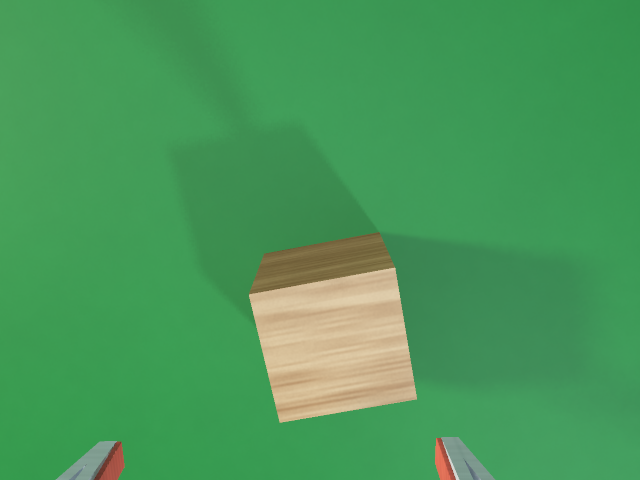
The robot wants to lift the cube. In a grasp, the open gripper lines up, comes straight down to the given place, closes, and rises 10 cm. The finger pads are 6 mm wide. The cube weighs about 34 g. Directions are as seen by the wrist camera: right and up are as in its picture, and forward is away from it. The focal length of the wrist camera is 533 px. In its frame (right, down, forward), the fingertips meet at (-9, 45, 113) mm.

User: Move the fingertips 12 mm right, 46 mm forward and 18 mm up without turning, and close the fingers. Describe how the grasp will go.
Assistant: It's held firmly, and lifts cleanly.

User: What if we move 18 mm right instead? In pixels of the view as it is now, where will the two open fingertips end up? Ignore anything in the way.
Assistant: (208, 453) and (520, 449)

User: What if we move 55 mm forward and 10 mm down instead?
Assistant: (188, 414) and (397, 411)
